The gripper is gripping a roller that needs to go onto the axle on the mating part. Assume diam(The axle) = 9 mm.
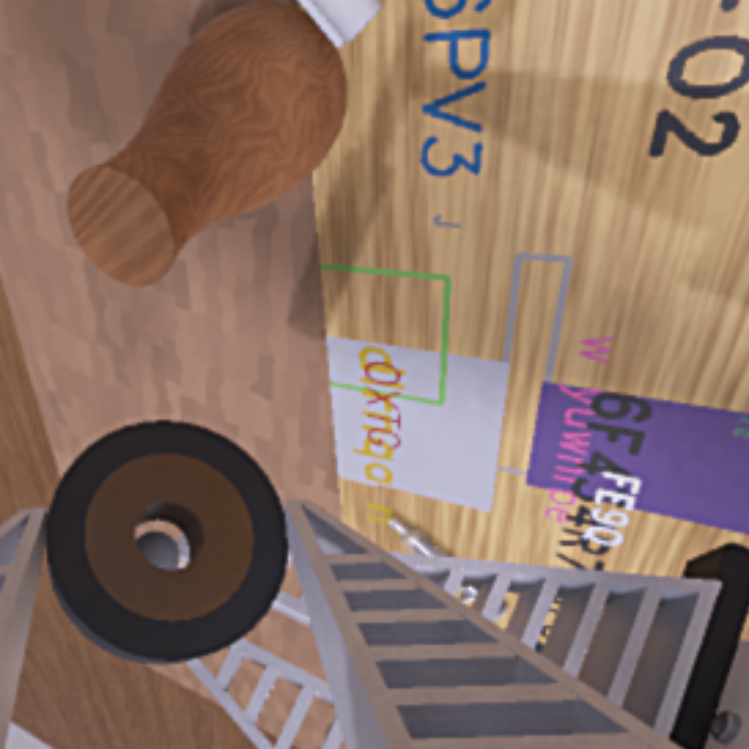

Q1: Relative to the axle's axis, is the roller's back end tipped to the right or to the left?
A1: right
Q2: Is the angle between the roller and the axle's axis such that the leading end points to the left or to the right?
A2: left
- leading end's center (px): (158, 551)
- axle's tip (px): (154, 555)
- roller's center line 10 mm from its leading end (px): (167, 538)
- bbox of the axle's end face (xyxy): [129, 531, 180, 581]
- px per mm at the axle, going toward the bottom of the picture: 5.6
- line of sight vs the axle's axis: 11°
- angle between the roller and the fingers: 44°
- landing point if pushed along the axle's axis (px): (158, 555)
